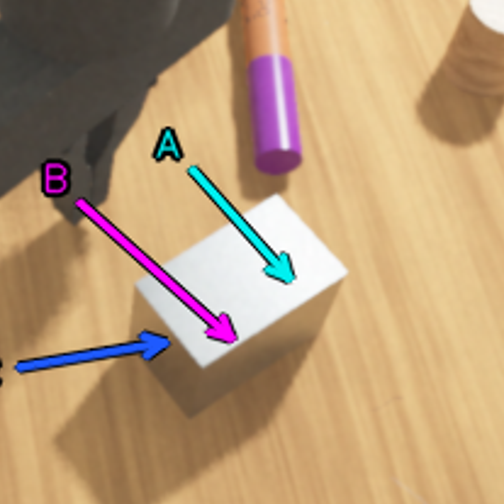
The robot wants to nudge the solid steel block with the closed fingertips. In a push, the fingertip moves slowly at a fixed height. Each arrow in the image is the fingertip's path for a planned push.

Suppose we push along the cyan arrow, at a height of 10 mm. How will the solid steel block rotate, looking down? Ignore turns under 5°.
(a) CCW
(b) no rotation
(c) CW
c
